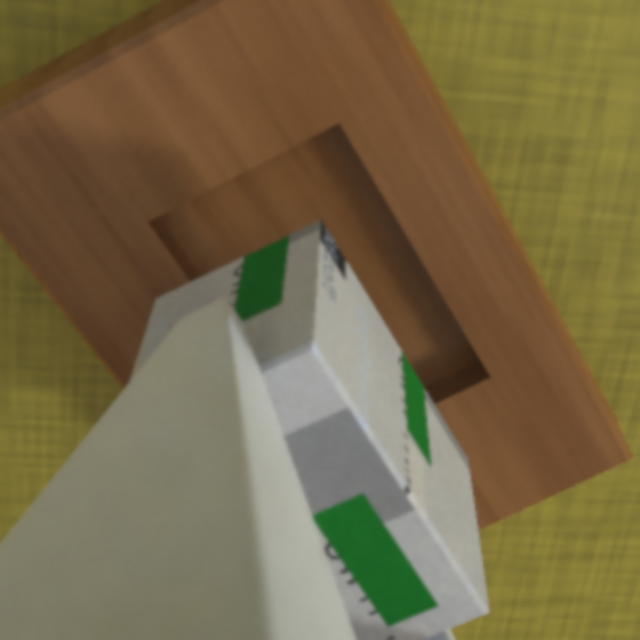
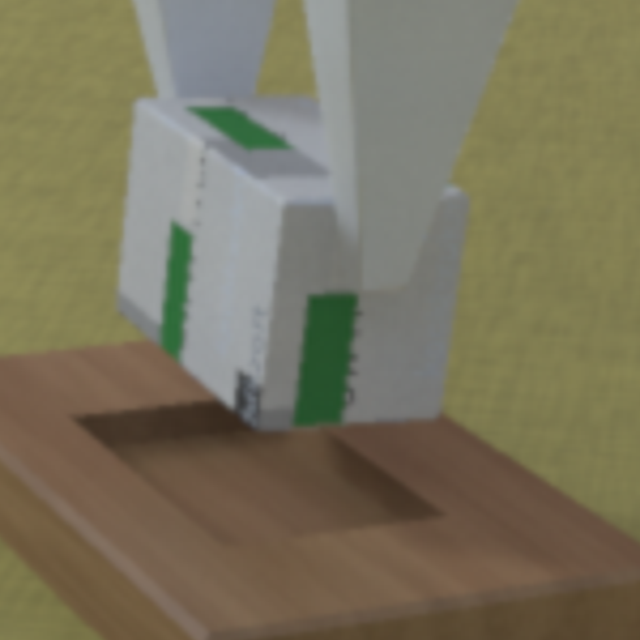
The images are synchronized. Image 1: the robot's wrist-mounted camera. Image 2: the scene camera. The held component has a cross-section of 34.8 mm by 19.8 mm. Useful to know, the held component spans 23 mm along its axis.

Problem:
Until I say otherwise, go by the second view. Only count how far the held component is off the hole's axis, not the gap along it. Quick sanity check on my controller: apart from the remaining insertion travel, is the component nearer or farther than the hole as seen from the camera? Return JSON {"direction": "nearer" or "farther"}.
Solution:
{"direction": "farther"}
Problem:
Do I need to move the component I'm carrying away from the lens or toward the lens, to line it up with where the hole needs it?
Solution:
I need to move it toward the lens.
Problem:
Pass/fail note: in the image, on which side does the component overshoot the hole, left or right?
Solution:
Right
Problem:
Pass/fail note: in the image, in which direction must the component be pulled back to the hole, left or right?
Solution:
Left
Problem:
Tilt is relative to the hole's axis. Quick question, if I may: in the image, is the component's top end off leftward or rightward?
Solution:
It is off 4° rightward.
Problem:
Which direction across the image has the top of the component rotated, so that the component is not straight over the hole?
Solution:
Right
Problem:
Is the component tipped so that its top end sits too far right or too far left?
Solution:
right
